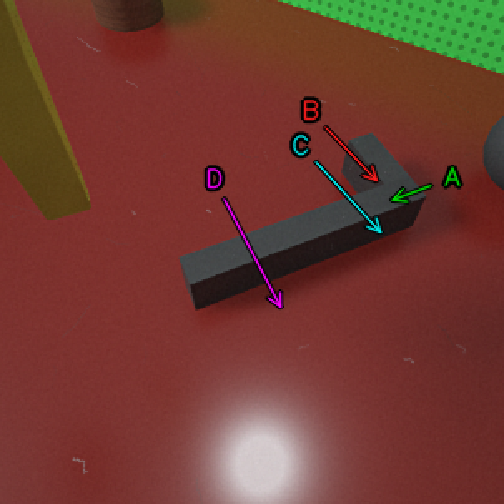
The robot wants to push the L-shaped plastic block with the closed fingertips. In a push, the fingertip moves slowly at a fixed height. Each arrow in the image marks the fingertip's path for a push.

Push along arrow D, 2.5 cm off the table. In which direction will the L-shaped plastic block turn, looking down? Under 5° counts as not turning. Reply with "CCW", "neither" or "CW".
CCW
